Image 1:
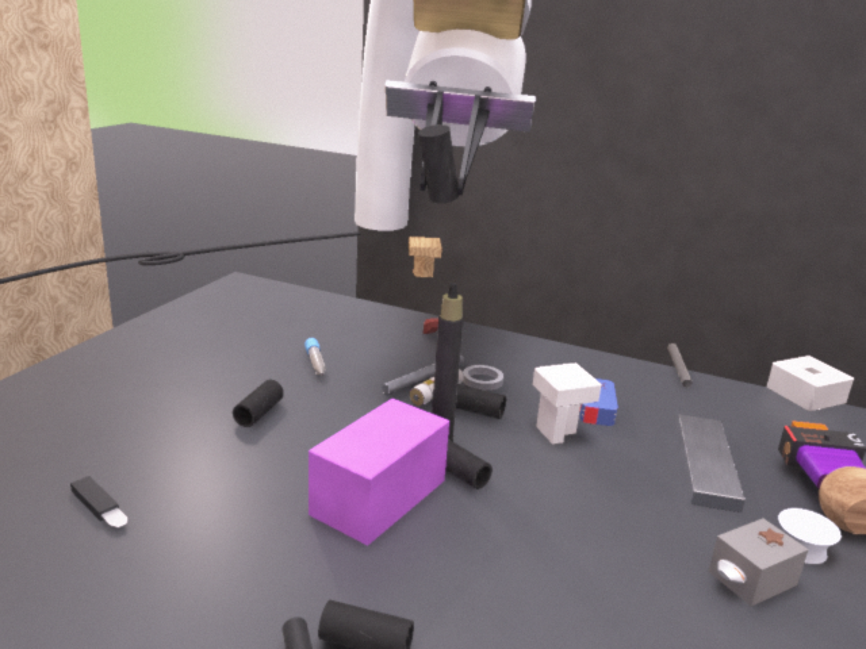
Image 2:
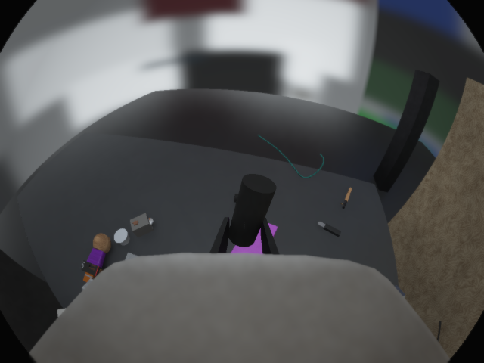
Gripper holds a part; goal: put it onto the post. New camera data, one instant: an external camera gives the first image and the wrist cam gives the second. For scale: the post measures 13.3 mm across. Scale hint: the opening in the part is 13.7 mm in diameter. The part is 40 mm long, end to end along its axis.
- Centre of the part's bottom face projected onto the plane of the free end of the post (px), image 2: (240, 264)
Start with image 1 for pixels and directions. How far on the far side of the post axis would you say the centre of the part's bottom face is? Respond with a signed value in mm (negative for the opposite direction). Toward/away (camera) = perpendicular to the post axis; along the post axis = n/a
-4.4
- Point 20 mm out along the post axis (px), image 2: (229, 261)
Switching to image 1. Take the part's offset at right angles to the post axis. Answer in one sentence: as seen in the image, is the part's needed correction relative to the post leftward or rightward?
Its needed correction is rightward.
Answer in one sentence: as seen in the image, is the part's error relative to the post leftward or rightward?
Its error is leftward.
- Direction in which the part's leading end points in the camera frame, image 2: [-0.22, 0.84, 0.49]
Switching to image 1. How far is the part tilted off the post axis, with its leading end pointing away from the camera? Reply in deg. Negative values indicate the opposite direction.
11.9
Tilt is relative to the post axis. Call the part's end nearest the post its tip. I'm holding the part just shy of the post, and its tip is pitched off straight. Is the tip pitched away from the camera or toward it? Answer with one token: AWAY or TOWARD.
AWAY
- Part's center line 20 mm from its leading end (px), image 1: (439, 164)
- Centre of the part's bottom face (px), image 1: (444, 197)
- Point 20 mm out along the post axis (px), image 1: (456, 252)
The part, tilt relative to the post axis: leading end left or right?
Right
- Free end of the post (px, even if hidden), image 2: (229, 269)
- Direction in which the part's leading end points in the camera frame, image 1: [0.16, 0.82, 0.56]
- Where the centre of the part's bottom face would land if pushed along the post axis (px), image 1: (438, 285)
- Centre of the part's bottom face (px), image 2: (241, 236)
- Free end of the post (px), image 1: (453, 283)
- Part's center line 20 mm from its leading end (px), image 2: (249, 213)
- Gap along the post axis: 54.4 mm
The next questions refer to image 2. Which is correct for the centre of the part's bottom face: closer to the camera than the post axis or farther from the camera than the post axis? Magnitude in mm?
4.5 mm farther
